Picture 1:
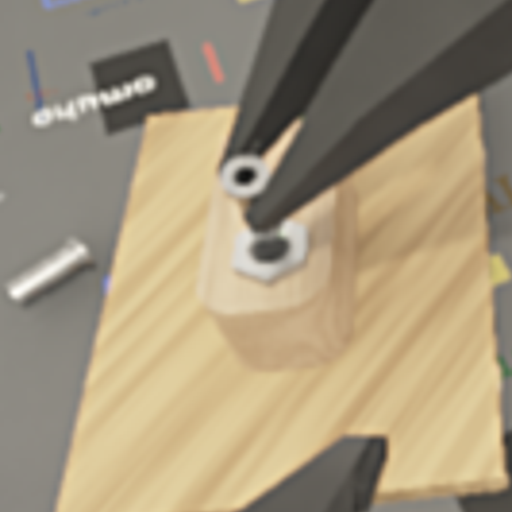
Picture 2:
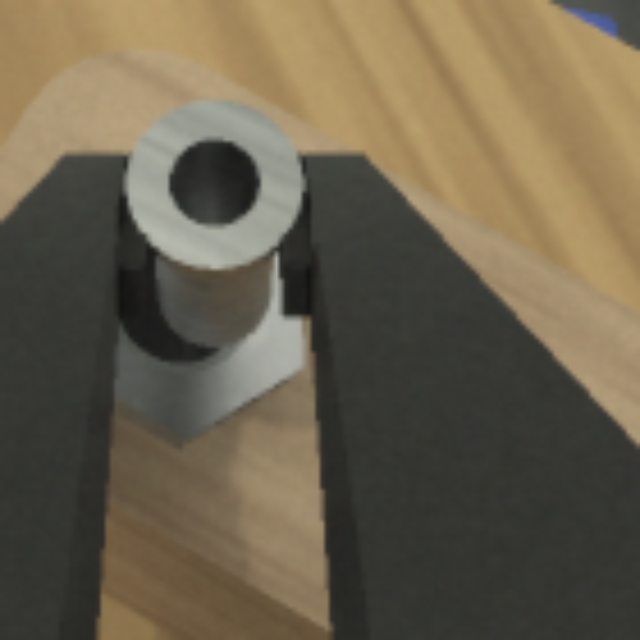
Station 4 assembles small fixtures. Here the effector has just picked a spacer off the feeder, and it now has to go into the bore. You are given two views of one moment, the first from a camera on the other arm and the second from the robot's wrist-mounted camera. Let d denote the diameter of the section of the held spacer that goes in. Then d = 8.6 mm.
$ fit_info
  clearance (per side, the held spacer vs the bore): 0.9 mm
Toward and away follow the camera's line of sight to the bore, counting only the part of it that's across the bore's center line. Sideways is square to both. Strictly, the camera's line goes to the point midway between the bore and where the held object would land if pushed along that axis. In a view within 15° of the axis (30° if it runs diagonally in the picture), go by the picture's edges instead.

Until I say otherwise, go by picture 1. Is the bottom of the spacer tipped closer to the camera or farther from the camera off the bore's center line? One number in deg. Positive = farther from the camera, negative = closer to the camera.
12

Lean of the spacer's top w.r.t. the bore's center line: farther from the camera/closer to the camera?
closer

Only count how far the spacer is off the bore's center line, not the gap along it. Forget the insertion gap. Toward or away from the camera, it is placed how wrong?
Too far away from the camera

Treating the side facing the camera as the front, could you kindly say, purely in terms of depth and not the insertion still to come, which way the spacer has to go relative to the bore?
Toward the front
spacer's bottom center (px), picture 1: [265, 226]
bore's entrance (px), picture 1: [269, 246]
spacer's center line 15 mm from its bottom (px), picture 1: [253, 195]
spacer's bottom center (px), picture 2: [214, 290]
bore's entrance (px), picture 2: [181, 294]
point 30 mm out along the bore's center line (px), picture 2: [267, 163]
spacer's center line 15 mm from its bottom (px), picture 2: [214, 225]
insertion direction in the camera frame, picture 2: [-0.20, 0.48, 0.85]
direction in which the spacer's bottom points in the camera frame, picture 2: [0.00, 0.50, 0.87]
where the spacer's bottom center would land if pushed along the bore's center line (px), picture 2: [199, 312]
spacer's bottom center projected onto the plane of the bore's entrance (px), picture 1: [272, 241]
